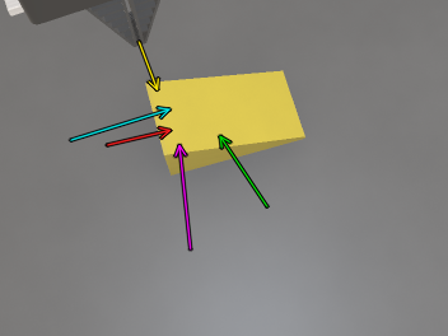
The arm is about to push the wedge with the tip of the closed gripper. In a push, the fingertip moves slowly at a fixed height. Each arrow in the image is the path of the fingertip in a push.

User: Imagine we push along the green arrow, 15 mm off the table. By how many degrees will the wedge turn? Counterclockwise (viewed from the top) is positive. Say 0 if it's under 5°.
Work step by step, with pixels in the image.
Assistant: The push goes from (267, 206) to (220, 136).
In the image, it goes mostly up.
The center of mass is at (208, 120).
The push's line passes through the center of mass.
Pushing up, through the center of mass, slides it with almost no turn.
Answer: 0
